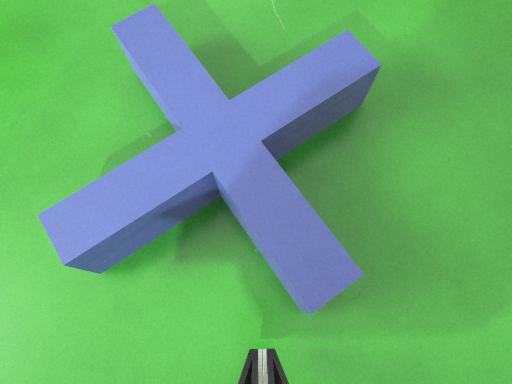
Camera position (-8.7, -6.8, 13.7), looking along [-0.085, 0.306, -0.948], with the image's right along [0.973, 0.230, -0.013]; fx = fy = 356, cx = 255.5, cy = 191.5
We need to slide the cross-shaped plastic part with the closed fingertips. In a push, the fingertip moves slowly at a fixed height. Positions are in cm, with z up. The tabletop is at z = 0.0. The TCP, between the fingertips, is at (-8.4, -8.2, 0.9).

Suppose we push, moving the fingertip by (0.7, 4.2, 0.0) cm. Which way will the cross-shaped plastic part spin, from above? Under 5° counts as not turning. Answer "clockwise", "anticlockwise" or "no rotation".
anticlockwise

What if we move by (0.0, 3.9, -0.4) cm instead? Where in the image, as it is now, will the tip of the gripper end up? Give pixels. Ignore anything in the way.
(285, 244)
